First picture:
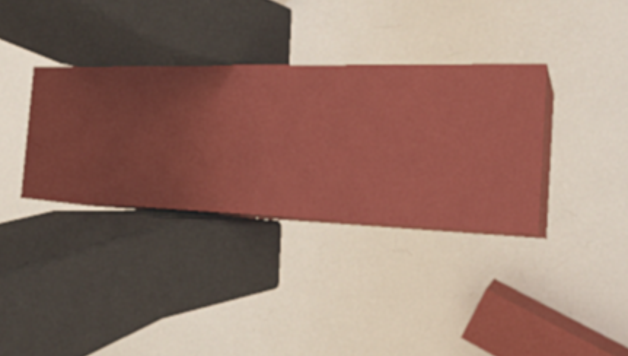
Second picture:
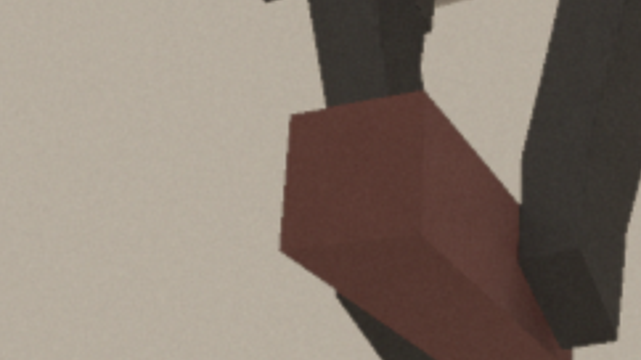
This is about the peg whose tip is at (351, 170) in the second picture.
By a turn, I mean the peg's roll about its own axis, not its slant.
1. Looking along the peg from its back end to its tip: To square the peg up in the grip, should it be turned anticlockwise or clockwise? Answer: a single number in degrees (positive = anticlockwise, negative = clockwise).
-4

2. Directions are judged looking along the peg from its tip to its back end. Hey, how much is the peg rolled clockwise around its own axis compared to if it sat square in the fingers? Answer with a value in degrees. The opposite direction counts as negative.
+4

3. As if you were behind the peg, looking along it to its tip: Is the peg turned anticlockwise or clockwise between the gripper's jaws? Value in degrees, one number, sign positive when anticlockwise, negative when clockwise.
+4

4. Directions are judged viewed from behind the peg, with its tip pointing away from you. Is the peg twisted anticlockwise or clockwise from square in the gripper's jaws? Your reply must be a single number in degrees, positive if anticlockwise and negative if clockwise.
+4

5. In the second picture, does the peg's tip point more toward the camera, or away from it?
toward
